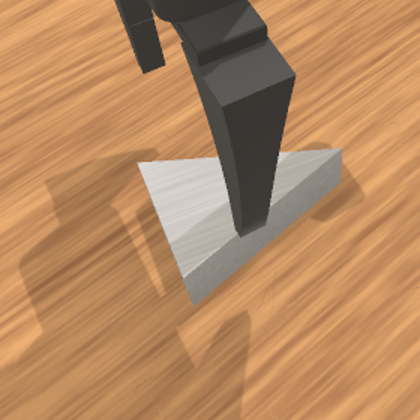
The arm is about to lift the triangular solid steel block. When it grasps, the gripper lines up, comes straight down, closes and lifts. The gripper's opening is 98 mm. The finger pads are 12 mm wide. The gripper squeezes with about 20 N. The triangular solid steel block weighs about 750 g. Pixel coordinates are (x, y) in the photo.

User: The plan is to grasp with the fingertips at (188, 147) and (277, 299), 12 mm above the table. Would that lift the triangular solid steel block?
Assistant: Yes
